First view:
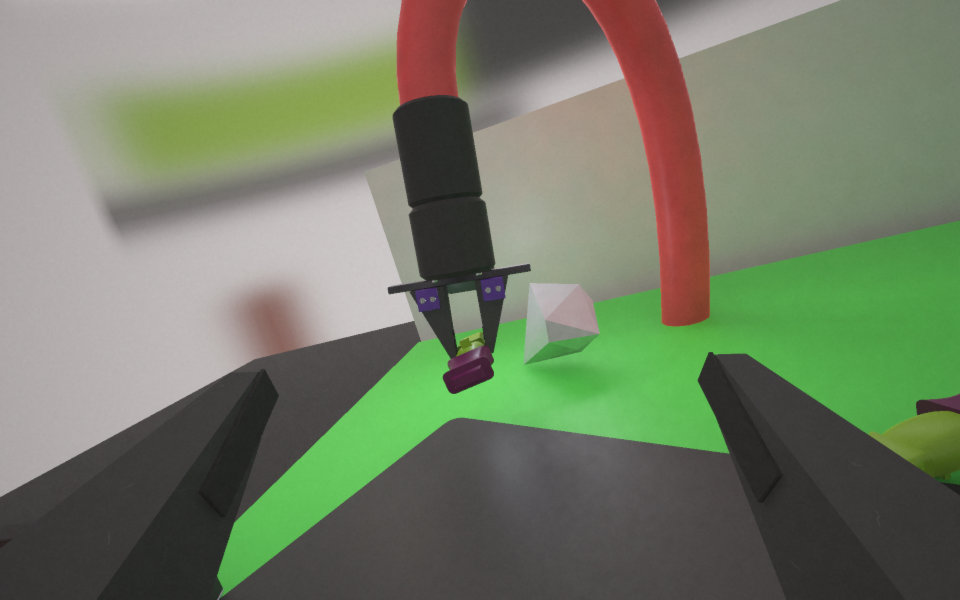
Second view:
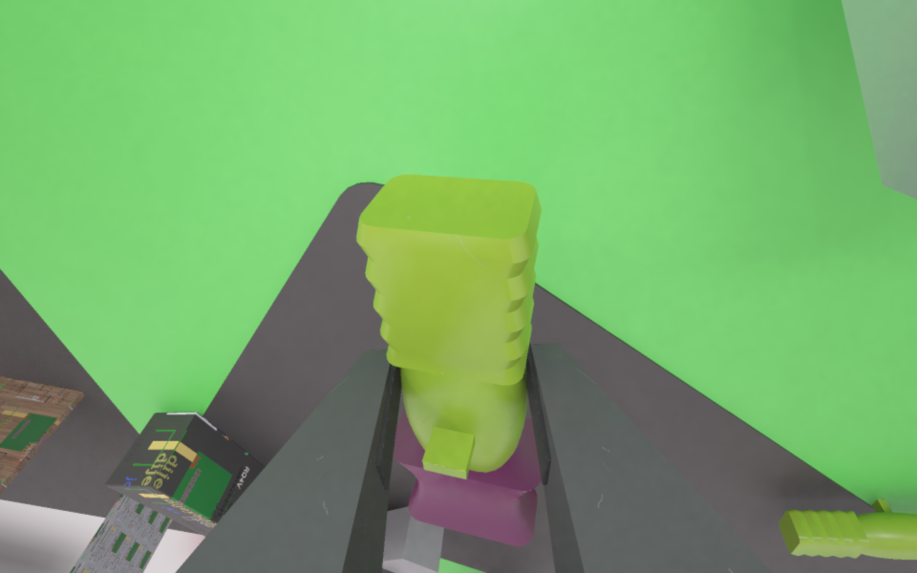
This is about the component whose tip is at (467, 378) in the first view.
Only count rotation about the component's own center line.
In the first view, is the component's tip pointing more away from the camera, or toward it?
toward

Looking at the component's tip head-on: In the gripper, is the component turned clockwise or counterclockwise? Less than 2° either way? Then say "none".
counterclockwise
